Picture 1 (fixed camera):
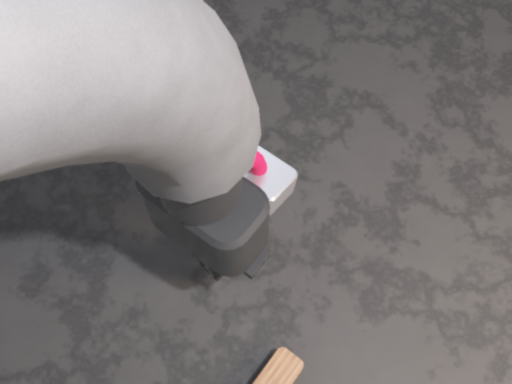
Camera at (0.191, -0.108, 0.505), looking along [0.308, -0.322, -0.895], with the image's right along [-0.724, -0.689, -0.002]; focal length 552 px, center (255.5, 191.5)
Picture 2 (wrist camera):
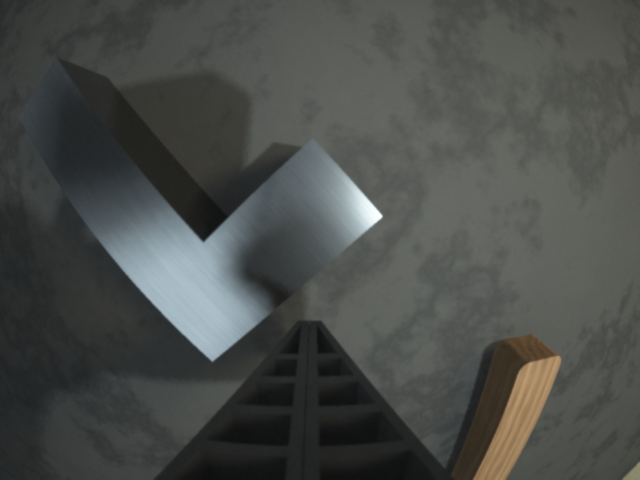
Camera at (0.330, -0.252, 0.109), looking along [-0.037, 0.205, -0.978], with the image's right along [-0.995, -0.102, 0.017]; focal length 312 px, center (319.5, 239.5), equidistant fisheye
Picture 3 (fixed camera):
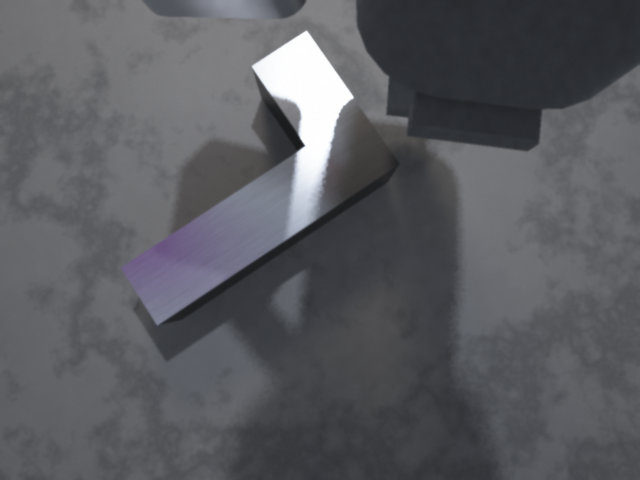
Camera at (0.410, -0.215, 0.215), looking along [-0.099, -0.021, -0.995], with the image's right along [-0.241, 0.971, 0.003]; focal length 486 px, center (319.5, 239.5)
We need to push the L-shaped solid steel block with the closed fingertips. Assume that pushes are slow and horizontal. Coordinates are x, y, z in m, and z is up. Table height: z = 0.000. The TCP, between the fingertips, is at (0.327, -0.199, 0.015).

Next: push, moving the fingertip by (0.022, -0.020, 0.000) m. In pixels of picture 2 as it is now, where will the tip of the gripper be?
(248, 276)

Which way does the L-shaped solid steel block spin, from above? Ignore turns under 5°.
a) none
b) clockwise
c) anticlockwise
a

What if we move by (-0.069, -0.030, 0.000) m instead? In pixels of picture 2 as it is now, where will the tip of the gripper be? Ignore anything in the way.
(507, 267)

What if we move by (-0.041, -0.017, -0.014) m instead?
(421, 284)

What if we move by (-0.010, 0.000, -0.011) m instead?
(336, 323)
